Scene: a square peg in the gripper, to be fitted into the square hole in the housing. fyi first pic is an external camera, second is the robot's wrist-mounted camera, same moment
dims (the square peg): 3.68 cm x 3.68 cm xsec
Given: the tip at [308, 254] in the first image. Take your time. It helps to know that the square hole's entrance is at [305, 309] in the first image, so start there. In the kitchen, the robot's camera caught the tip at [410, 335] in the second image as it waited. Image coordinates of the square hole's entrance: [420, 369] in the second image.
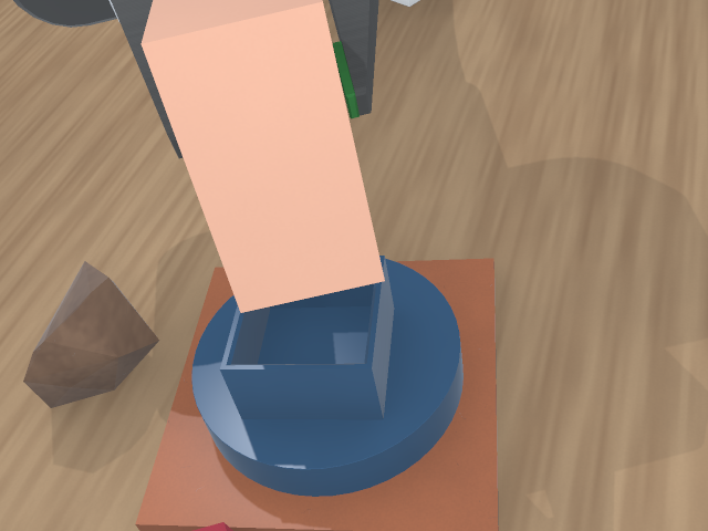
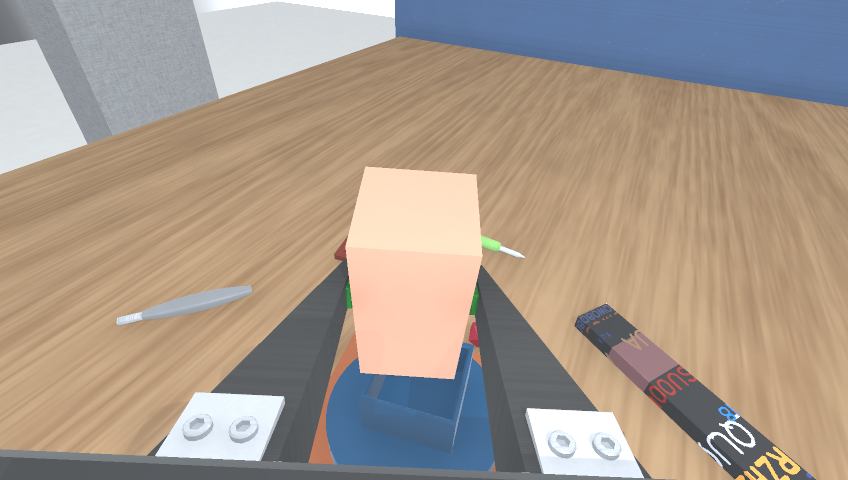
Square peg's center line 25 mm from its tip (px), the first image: [285, 175]
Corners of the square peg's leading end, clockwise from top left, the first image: [241, 230], [367, 202], [385, 281], [240, 313]
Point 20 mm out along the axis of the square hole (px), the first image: [291, 261]
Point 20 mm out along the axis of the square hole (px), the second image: [421, 341]
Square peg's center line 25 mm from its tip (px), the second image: [412, 299]
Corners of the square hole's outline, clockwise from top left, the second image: [394, 329], [468, 347], [451, 418], [366, 394]
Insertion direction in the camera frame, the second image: [-0.04, 0.79, 0.61]
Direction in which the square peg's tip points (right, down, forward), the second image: [-0.05, 0.70, 0.71]
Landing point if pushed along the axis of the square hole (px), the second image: [409, 367]
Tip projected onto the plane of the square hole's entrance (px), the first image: [323, 309]

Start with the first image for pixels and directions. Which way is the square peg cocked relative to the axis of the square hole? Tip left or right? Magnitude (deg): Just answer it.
Right, 1 deg

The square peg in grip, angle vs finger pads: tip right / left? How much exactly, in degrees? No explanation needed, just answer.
0 deg

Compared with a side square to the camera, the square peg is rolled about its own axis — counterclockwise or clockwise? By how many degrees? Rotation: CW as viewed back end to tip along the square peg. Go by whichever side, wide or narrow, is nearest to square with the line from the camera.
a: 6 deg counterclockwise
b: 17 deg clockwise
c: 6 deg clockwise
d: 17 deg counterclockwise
c

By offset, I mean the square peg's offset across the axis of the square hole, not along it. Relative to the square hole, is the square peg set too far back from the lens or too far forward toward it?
Too far forward toward the lens, 2 mm.

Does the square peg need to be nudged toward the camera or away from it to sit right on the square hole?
Away from it

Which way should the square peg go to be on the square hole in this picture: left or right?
left

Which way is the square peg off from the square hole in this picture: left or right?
right

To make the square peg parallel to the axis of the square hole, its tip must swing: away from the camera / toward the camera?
Away

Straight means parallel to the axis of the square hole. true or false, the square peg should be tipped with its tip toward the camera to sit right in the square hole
false

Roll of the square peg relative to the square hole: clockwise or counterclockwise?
Counterclockwise

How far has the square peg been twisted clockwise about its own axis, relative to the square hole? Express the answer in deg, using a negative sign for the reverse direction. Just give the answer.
-14
